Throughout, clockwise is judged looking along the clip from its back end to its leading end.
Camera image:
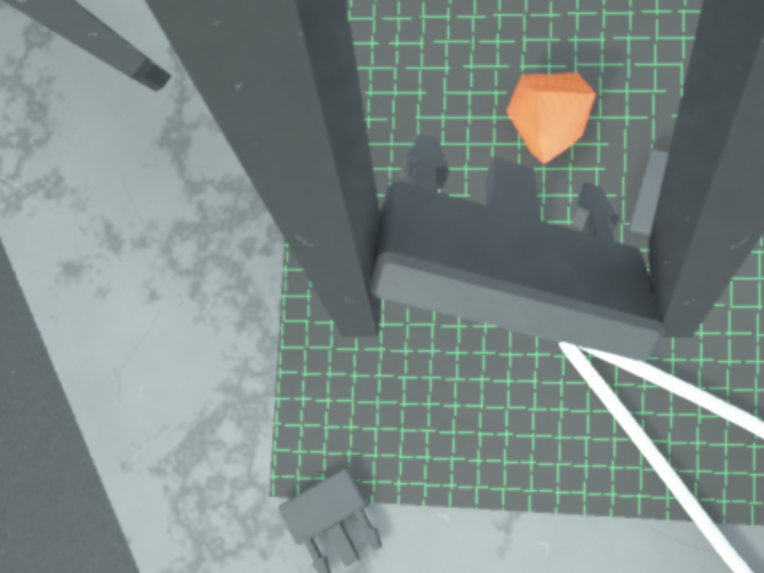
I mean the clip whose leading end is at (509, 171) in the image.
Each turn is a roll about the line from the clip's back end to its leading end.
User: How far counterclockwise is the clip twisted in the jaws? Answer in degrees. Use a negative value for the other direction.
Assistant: -18
